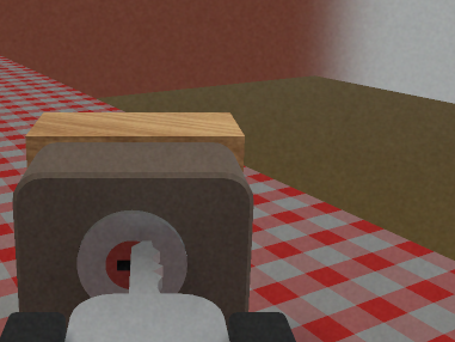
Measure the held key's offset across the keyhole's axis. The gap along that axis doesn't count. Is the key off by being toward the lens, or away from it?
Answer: Toward the lens, 7.3 mm.

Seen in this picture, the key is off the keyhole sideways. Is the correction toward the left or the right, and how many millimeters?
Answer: Toward the left, 3.4 mm

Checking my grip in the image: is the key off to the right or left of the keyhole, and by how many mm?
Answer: Right, 3.4 mm

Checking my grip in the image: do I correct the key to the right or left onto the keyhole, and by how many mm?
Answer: Left, 3.4 mm
